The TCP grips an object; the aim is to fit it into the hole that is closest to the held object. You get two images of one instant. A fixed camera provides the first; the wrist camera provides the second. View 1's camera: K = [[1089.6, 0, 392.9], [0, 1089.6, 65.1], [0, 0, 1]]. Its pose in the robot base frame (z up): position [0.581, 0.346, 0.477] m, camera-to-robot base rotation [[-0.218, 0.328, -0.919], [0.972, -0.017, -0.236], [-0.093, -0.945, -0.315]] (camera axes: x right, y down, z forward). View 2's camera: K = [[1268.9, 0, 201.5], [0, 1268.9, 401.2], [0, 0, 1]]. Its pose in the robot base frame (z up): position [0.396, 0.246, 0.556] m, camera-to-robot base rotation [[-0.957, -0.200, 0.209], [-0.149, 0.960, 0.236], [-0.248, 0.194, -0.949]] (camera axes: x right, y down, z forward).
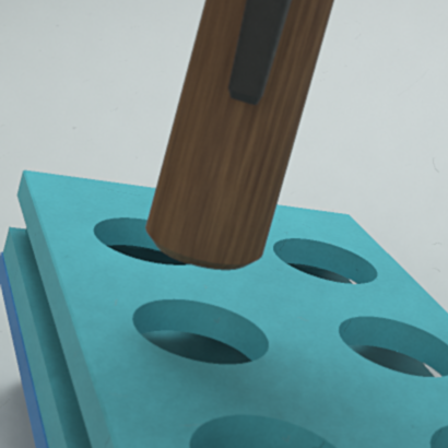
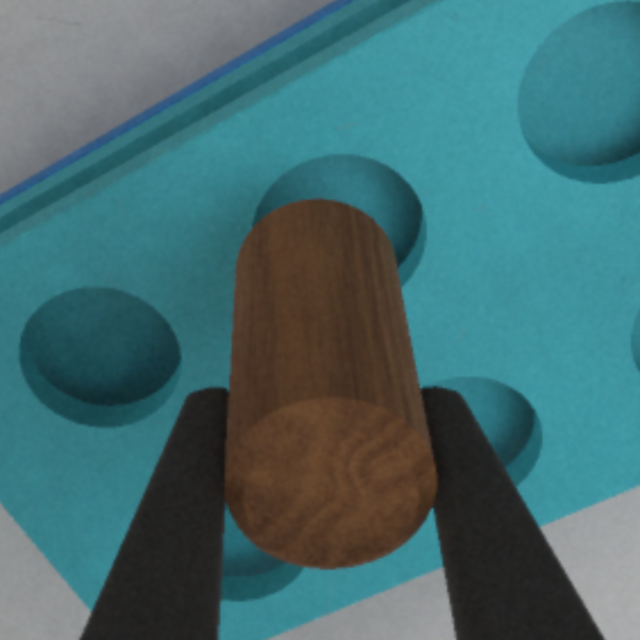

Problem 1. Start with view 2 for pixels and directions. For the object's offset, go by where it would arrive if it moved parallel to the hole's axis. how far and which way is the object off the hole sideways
4 mm left
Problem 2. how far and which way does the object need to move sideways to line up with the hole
4 mm right
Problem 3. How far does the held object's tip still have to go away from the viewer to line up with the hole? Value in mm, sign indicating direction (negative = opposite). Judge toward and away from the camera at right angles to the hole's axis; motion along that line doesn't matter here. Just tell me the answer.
4
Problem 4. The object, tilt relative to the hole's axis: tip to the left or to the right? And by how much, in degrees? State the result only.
0.0°
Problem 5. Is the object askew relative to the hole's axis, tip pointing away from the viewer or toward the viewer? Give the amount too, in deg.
0.0°
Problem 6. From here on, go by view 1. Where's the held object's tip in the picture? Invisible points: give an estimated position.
[202, 249]
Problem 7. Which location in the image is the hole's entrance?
[201, 330]
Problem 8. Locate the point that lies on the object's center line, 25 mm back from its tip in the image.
[238, 116]
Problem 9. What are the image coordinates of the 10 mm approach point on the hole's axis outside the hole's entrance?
[215, 279]
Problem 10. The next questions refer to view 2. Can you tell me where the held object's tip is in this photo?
[315, 266]
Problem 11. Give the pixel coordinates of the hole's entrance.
[338, 236]
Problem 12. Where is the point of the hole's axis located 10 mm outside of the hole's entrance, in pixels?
[341, 267]
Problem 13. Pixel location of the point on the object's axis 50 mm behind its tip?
[329, 487]
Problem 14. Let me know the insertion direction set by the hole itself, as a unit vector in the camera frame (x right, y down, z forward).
[0.05, -0.53, 0.85]
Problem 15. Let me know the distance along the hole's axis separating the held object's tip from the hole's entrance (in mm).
16 mm
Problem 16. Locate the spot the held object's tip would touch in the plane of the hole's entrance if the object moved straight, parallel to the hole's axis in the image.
[311, 217]
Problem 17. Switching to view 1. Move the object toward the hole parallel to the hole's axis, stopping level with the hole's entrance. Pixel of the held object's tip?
[179, 333]
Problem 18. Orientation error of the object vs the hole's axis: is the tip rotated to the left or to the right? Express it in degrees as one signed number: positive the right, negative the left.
0.0
